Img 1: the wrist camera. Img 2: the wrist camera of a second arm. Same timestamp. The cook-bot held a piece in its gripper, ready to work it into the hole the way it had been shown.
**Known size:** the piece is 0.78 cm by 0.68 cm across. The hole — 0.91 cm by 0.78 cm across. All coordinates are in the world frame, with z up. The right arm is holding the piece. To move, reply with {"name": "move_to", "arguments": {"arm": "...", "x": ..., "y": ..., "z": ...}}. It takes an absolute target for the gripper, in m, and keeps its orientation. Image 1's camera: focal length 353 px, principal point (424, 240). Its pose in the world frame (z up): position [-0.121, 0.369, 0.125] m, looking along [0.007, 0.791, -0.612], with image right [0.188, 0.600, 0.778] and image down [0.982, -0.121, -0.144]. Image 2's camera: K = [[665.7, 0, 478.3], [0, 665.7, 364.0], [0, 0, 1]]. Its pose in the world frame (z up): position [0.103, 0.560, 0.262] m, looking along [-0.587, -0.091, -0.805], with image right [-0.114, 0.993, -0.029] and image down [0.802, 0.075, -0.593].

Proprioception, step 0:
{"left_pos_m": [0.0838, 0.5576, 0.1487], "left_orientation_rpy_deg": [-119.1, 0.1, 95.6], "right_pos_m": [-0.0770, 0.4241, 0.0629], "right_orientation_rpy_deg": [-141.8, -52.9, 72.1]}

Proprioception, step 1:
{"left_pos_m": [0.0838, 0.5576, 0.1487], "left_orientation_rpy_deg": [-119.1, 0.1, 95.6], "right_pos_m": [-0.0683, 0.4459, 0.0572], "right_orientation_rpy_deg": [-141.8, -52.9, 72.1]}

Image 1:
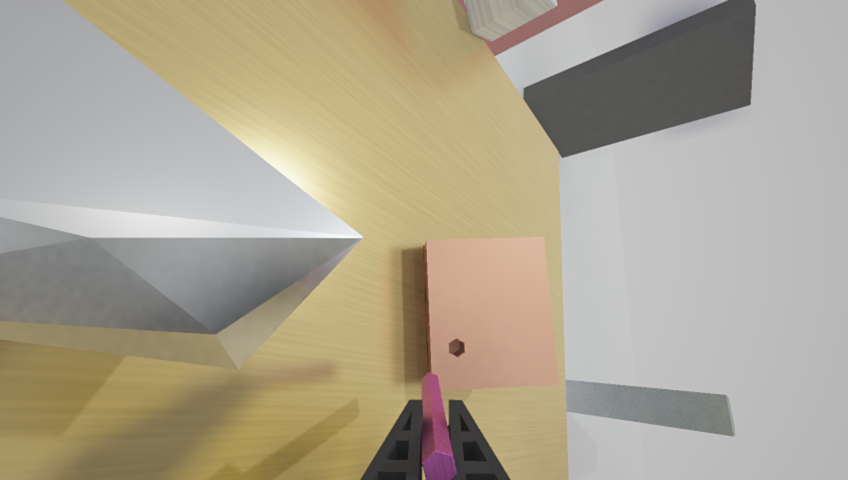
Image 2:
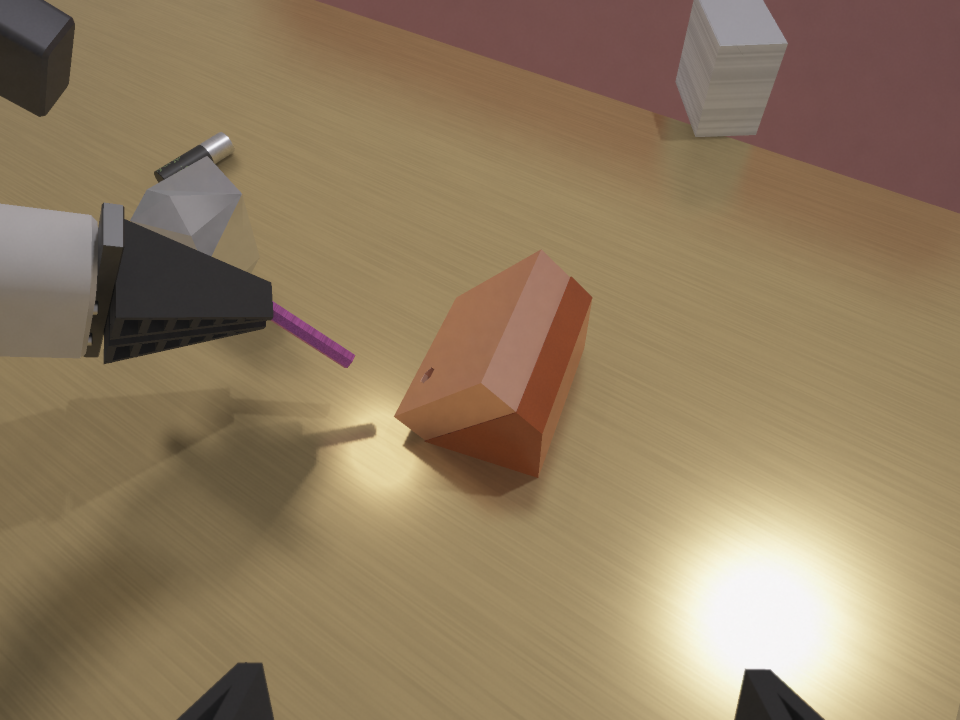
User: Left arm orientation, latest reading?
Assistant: [-119.1, 0.1, 95.6]

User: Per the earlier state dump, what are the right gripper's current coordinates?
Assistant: [-0.0683, 0.4459, 0.0572]

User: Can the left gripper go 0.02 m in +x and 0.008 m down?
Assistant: {"name": "move_to", "arguments": {"arm": "left", "x": 0.1038, "y": 0.5576, "z": 0.1407}}

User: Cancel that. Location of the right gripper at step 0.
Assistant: [-0.0770, 0.4241, 0.0629]
